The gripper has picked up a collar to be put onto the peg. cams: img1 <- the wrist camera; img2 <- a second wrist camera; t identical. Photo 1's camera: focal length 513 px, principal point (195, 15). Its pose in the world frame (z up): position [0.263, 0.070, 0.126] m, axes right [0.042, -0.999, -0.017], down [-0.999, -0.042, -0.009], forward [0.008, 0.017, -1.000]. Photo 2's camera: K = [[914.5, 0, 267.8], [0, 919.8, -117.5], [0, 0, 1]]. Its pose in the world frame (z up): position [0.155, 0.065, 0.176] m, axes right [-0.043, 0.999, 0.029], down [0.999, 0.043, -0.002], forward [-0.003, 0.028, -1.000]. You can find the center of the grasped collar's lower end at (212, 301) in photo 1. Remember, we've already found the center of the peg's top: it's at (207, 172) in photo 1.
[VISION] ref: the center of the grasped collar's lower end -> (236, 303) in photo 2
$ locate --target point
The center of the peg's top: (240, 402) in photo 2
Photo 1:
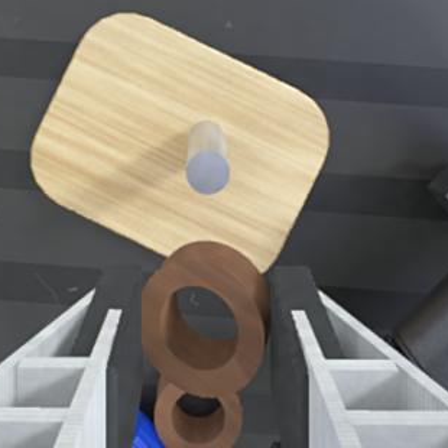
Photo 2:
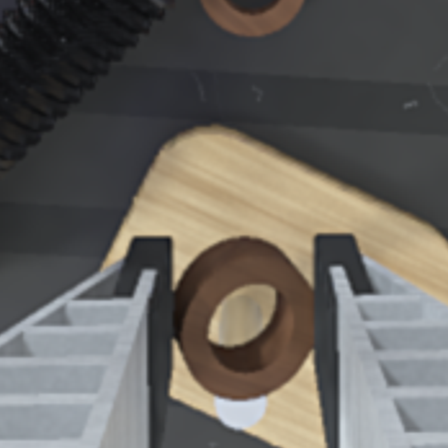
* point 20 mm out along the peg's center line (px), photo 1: (209, 214)
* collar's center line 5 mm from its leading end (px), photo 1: (203, 317)
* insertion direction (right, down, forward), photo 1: [0.02, 0.01, 1.00]
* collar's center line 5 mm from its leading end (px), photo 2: (245, 319)
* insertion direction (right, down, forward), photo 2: [-0.03, 0.00, 1.00]
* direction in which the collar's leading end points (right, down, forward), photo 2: [-0.32, -0.02, 0.95]
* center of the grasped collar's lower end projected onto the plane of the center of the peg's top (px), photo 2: (236, 280)
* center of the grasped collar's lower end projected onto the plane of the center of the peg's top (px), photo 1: (211, 278)
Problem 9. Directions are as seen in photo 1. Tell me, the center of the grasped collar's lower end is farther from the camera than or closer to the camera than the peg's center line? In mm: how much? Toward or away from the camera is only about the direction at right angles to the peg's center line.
19.0 mm farther
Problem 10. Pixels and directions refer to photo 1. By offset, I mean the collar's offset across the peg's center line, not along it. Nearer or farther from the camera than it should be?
farther
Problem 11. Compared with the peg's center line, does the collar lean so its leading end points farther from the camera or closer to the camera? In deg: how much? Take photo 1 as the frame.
2° farther
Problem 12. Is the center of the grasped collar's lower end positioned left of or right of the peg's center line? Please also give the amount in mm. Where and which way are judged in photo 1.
0.2 mm right
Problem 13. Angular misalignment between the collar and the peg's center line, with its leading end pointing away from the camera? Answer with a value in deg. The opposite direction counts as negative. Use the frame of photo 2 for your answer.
-1
